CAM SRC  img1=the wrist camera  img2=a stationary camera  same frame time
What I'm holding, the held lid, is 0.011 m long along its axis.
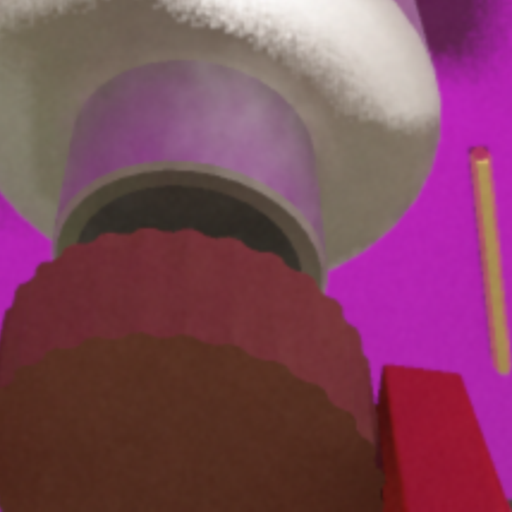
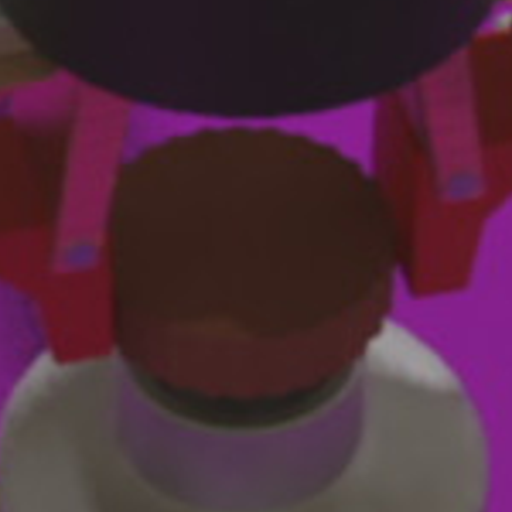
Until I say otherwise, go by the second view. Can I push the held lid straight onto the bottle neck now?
Yes. It's lined up and straight, so push it straight on.
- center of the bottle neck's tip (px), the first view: [186, 272]
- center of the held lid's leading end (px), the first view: [181, 366]
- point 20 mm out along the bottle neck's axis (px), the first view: [179, 453]
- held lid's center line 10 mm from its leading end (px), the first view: [176, 466]
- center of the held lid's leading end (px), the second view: [240, 287]
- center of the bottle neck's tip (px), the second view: [241, 341]
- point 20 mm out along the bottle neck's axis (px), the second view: [242, 239]
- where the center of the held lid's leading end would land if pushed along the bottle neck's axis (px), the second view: [240, 343]
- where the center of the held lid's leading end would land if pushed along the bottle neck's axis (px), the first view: [185, 273]
